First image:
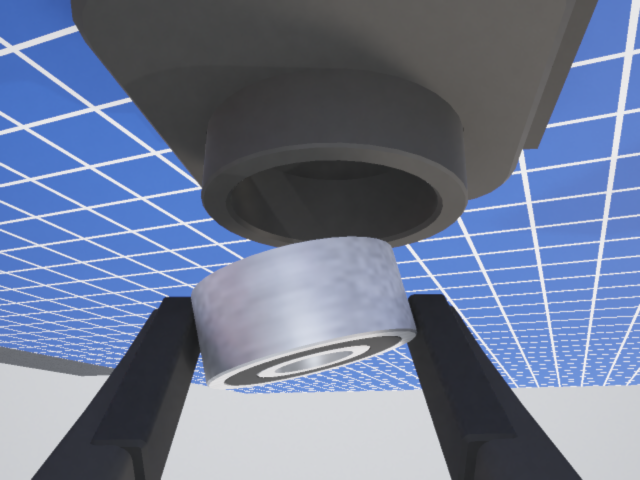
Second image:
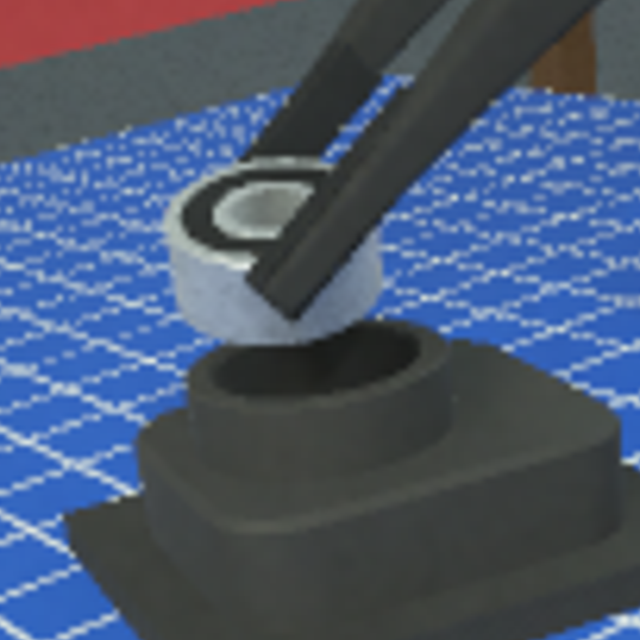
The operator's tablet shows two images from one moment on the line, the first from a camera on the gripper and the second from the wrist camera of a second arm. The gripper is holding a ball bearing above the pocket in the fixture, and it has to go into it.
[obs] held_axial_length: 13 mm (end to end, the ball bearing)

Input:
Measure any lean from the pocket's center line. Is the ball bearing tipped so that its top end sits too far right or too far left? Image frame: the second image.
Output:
right
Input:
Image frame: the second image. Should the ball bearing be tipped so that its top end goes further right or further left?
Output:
left
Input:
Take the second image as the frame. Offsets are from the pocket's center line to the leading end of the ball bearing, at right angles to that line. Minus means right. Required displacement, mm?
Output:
-4 mm
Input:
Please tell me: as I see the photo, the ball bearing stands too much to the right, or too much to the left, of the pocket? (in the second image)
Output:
Too much to the left
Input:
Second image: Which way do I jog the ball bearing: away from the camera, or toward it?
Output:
toward
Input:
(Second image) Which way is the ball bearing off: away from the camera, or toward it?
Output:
away
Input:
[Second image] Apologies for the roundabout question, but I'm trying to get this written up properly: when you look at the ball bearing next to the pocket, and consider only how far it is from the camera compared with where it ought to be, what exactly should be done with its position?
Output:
Move it closer to the camera
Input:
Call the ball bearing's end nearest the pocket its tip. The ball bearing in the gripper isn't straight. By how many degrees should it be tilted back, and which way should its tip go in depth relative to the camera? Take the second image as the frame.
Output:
15°, tip toward the camera
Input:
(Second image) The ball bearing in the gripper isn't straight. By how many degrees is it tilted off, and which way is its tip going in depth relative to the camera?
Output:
15°, tip away from the camera
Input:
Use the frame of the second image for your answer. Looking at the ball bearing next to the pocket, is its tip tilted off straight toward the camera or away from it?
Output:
Its tip is tilted off away from the camera.
